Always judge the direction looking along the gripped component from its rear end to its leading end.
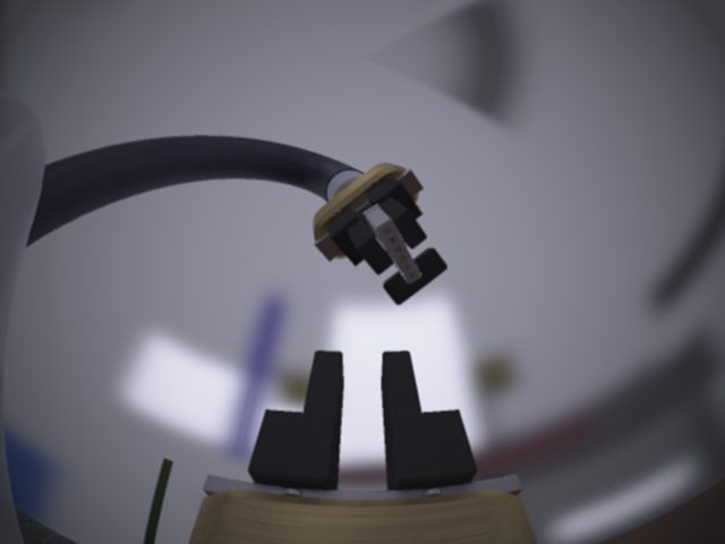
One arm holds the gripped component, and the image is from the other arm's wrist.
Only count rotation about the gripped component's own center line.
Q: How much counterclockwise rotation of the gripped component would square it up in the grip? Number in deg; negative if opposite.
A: -6
